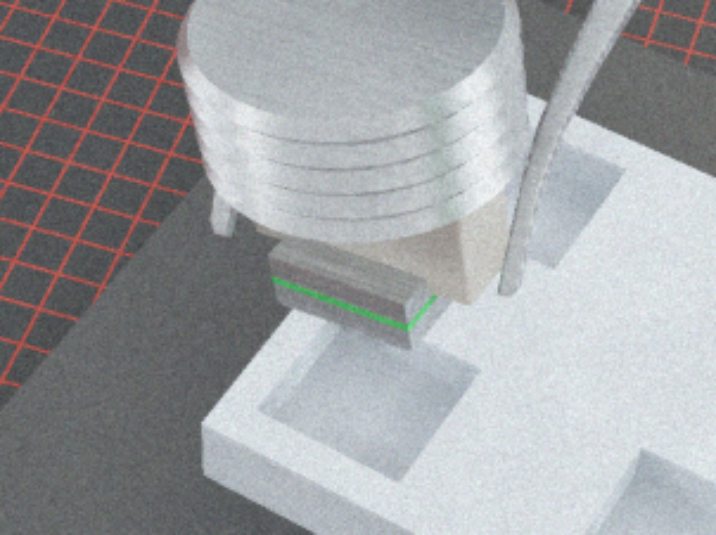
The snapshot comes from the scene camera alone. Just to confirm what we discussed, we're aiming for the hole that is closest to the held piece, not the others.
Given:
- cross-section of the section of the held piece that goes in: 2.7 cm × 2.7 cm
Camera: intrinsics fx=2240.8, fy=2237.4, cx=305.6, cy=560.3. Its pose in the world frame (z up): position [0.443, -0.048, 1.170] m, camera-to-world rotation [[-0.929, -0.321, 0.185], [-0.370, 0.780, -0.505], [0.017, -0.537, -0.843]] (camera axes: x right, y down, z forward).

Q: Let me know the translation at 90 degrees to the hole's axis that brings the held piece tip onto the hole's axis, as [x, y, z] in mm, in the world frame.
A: [2.1, -0.5, 0.0]
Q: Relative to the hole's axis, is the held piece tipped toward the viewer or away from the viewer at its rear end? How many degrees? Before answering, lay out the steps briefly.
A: If it were straight, the held piece would be seen about 40° from end-on
It's seen about 47° from end-on
Its rear end leans 47 - 40 = 7° away from the viewer, so its leading end points toward the viewer
Final answer: 7° away
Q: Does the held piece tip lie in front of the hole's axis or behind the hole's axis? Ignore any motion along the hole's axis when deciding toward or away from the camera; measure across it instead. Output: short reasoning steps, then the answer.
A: Leading end at (388, 279), hole at (369, 389)
Gap along the axis ≈ 32.6 mm
Pushed straight in, it lands at (379, 394)
Its miss has a component of 5.0 px toward the viewer
Scale that way ≈ 4.39 px/mm
Offset = 5.0 / 4.39 = 1.1 mm
Final answer: in front
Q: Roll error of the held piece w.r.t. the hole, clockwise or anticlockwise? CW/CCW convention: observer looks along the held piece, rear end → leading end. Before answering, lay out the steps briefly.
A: Across its leading end, its midline runs from (326, 257) to (452, 302)
Matched to the hole, that would run from (324, 259) to (453, 300)
So it's rolled about 2° clockwise
Final answer: clockwise
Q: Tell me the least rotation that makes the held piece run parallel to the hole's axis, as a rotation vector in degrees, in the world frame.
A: [-3, -12, 0]
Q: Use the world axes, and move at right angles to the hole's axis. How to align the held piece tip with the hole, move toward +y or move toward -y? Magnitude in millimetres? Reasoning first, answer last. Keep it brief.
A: Move to the right ≈ -1.9 mm, along [-0.95, -0.30, 0.00]
Move away from the viewer ≈ 1.1 mm, along [0.30, -0.95, 0.00]
y: -1.9 × -0.3 + 1.1 × -0.95 = -0.5 mm
Final answer: 0.5 mm -y
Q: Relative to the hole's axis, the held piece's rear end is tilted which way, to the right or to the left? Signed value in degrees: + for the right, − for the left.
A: -10
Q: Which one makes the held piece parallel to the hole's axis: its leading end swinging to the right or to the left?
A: left
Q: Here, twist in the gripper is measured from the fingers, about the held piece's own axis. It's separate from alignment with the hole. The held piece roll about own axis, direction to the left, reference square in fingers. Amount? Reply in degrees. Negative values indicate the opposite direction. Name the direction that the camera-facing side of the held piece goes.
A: 19
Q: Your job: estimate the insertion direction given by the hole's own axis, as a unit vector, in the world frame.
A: [0.00, 0.00, -1.00]
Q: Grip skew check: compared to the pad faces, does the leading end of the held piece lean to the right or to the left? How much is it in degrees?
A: 11° right
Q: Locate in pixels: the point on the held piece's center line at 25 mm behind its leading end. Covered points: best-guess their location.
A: (369, 167)
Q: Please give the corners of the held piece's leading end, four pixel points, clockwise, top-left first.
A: (366, 211), (491, 254), (411, 352), (284, 305)
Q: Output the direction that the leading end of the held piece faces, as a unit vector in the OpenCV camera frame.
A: [0.15, 0.63, 0.76]
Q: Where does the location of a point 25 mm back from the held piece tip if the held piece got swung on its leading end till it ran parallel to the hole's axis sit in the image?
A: (395, 179)
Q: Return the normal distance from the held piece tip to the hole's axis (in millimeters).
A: 2.2
